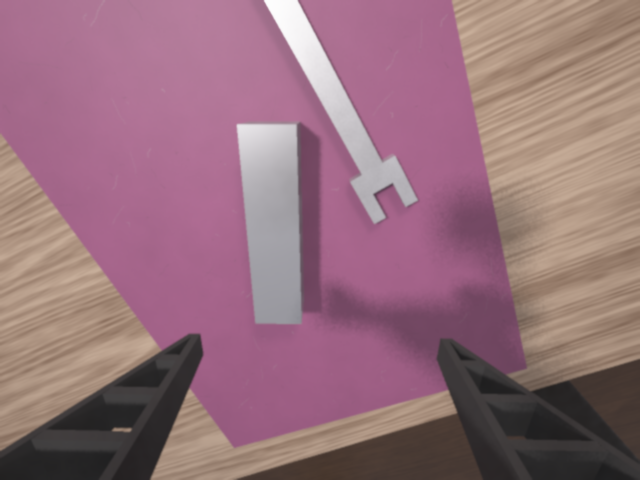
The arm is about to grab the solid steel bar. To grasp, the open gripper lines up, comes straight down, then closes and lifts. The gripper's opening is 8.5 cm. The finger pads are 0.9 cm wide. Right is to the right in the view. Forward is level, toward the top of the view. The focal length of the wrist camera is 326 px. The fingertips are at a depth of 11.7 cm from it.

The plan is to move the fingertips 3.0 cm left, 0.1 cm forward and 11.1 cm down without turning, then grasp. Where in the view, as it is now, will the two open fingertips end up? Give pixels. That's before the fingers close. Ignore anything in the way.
(214, 230) and (340, 232)

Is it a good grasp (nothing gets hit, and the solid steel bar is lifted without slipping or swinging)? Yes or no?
Yes

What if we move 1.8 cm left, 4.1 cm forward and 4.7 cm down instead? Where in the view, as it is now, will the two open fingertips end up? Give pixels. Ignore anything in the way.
(185, 199) and (376, 202)

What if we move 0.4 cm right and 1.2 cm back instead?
(218, 369) and (446, 373)
